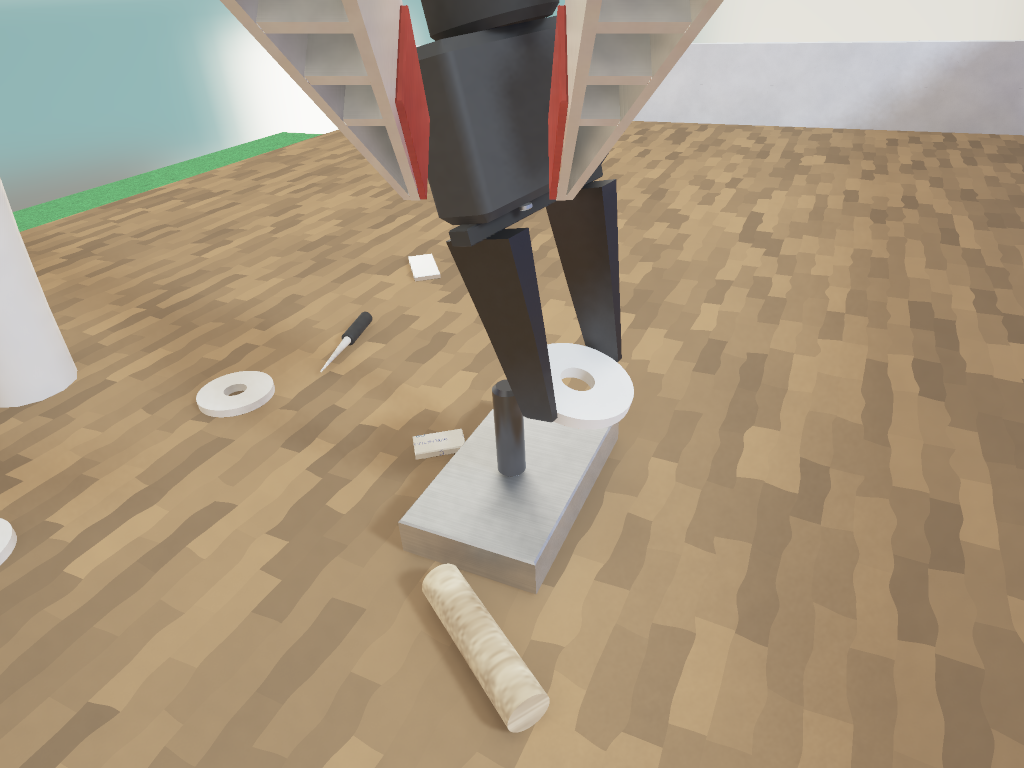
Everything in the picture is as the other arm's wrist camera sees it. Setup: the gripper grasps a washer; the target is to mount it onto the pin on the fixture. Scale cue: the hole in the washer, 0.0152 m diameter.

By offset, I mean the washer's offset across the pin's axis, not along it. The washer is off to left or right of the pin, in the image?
Right
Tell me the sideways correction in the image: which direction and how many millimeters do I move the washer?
Left, 30.6 mm
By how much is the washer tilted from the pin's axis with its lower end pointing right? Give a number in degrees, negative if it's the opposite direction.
-13
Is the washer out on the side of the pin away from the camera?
No
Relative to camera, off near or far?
Near
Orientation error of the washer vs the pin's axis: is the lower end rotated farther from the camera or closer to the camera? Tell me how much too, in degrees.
9 degrees farther
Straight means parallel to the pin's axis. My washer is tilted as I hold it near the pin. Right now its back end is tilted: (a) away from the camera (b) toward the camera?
b
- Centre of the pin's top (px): [506, 385]
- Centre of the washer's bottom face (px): [574, 388]
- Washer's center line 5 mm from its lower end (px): [577, 380]
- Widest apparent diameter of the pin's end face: 22 px
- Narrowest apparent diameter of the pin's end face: 12 px
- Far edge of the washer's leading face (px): [573, 353]
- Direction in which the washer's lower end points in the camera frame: [-0.17, 0.74, 0.65]
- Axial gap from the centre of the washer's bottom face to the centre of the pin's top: 8.8 mm
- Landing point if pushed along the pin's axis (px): [574, 405]
